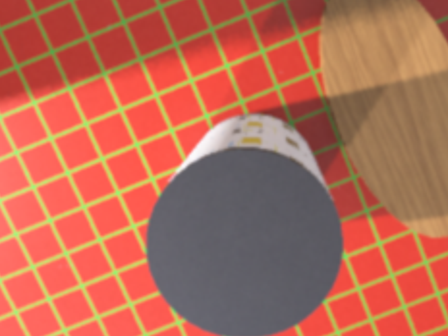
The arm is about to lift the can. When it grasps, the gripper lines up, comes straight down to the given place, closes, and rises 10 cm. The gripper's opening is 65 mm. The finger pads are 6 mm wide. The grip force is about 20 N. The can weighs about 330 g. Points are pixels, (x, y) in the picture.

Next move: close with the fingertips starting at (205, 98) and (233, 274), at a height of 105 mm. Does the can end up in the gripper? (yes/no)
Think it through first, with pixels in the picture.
Way in: a finger hits the can at (219, 296).
Answer: no
